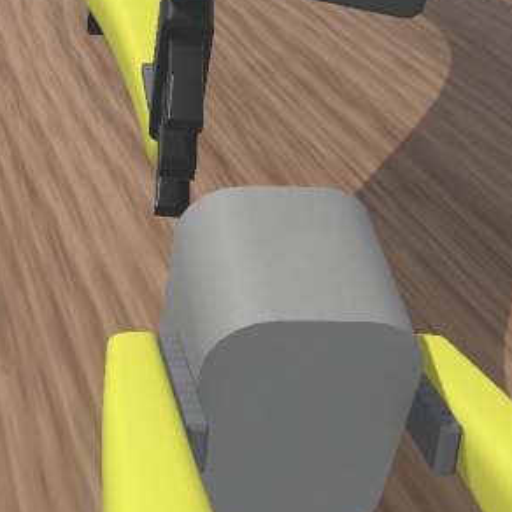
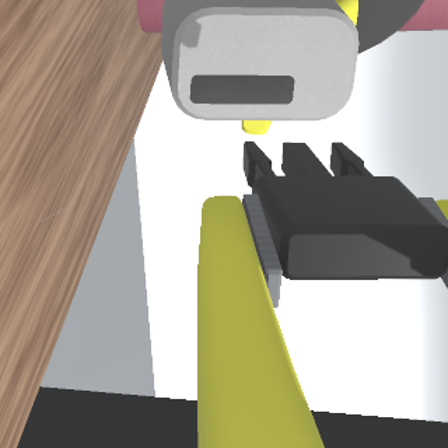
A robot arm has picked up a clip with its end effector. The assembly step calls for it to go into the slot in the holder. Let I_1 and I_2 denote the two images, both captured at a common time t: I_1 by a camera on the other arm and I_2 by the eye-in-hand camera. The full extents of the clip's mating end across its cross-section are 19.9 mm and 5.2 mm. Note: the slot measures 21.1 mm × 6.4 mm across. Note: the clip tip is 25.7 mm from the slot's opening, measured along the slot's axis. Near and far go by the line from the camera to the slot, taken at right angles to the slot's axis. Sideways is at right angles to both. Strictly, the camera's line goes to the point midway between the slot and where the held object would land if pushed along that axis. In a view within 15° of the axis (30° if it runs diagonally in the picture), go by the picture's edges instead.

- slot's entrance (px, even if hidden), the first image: (215, 317)
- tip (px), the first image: (178, 170)
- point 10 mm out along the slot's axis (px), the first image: (204, 267)
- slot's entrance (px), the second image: (242, 89)
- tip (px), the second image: (292, 155)
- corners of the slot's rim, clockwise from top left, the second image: (191, 74), (295, 75), (292, 104), (189, 103)
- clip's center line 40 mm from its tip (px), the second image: (357, 242)
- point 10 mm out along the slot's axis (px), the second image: (250, 109)
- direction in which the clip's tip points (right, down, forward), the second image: [-0.05, -0.25, 0.97]
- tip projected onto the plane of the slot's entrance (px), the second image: (266, 100)
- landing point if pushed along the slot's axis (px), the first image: (203, 289)
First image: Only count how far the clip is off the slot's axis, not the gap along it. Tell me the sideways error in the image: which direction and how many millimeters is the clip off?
Left, 0.8 mm
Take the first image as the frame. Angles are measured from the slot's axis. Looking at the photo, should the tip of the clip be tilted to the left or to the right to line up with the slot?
To the right.
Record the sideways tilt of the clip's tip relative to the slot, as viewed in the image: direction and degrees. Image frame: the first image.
Left, 8°
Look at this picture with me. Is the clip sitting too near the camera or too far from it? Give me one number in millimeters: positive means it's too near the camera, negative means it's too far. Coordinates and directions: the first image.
+5.5 mm
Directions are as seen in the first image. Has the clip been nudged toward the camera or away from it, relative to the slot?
Toward it
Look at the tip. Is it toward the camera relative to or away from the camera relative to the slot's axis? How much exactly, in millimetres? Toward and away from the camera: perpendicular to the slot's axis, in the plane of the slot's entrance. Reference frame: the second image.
away, 4.3 mm
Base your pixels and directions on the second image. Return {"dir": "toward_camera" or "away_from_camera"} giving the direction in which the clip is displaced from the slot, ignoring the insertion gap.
{"dir": "away_from_camera"}
